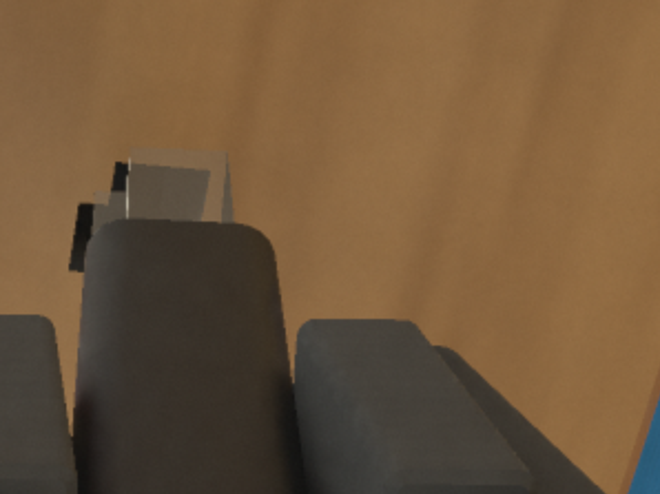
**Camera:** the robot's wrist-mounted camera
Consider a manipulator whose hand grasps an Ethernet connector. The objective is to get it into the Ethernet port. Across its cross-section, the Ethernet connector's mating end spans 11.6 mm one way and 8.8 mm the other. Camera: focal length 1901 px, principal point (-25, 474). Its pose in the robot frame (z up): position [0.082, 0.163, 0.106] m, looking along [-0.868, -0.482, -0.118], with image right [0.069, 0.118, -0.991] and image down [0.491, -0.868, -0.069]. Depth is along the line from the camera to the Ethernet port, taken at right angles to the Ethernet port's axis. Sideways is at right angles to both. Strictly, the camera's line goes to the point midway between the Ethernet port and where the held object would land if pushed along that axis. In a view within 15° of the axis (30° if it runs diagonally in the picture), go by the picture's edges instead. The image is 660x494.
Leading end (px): (172, 226)
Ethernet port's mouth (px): (149, 243)
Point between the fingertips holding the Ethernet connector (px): (168, 459)
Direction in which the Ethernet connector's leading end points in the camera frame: [0.08, -0.51, 0.86]
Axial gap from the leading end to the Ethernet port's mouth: 7 mm
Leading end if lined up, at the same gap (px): (165, 283)
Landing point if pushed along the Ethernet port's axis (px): (156, 188)
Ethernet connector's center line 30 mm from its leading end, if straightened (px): (258, 431)

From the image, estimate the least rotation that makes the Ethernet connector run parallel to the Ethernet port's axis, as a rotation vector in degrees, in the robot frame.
[0, 8, 2]

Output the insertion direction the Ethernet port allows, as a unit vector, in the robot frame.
[-1.00, 0.00, 0.00]

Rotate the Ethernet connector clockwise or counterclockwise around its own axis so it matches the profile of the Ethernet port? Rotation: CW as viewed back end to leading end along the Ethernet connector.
Clockwise

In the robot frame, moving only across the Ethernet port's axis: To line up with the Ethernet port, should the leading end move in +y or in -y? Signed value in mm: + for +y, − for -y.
-4

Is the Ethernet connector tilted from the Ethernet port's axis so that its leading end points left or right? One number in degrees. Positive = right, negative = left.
8

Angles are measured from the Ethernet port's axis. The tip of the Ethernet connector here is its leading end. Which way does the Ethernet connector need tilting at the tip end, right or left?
Left

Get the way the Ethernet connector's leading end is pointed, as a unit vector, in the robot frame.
[-0.99, 0.04, -0.15]

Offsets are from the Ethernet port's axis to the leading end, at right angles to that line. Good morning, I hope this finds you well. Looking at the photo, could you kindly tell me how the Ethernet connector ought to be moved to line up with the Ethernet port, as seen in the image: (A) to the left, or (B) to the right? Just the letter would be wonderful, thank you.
A

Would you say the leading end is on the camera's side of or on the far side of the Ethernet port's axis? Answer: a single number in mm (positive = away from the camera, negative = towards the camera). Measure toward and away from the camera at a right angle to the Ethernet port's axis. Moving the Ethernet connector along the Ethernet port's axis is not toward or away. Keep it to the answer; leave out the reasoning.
-4
